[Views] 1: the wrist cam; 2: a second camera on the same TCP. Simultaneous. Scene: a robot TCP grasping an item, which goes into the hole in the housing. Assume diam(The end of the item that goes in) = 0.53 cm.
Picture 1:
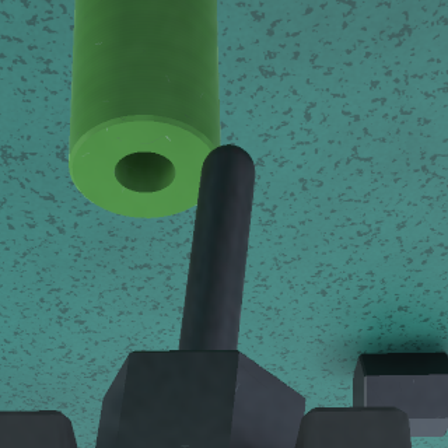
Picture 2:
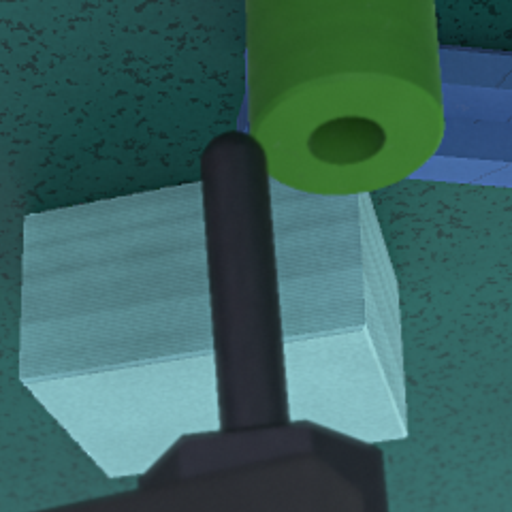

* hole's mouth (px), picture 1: (145, 172)
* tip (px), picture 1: (230, 151)
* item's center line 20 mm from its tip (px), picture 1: (210, 326)
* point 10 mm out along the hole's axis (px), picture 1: (144, 252)
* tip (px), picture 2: (231, 136)
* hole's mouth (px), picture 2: (346, 141)
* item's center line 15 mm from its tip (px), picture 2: (245, 311)
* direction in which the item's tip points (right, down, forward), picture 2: [-0.06, -0.97, 0.23]
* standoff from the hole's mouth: 0.0028 m
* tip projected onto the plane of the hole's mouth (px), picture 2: (230, 106)
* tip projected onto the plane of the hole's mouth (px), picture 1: (230, 129)
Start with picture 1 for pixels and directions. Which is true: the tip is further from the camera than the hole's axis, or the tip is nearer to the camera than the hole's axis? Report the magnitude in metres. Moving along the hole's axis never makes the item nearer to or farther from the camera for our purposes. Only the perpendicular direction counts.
nearer, 0.0063 m
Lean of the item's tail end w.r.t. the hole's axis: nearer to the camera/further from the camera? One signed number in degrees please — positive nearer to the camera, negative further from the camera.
0
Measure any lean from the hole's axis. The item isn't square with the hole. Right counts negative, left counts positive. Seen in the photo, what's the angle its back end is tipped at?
7°
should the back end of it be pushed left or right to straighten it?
right
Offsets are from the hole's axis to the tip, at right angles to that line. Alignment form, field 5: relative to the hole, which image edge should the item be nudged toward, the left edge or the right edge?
Left edge
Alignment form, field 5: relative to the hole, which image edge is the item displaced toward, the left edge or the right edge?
Right edge
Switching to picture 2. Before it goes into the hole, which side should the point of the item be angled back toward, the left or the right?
It should be angled back toward the right.
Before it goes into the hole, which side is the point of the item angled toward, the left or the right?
It's angled toward the left.
